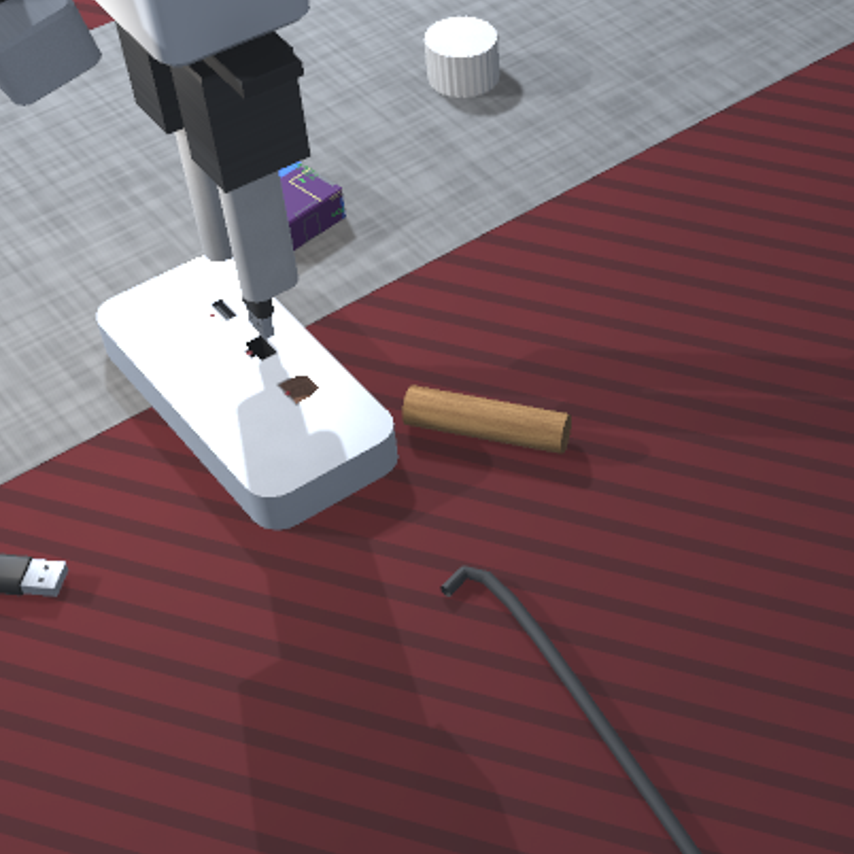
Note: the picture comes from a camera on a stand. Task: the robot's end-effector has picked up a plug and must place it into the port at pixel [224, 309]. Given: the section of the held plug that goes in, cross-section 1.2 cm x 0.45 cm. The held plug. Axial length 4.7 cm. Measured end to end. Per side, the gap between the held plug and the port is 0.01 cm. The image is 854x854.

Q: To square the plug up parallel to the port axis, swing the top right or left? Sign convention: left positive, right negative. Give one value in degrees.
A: +2
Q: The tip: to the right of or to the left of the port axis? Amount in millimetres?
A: 12.3 mm right
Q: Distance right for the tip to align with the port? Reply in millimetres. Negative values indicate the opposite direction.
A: -12.3
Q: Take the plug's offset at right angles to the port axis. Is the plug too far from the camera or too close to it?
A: Too close to the camera, by 18.5 mm.
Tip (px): (261, 328)
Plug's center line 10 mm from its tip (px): (259, 310)
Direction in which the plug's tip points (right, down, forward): [-0.09, 0.63, 0.77]
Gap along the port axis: 3.6 mm
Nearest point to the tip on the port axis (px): (222, 303)
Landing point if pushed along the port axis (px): (263, 335)
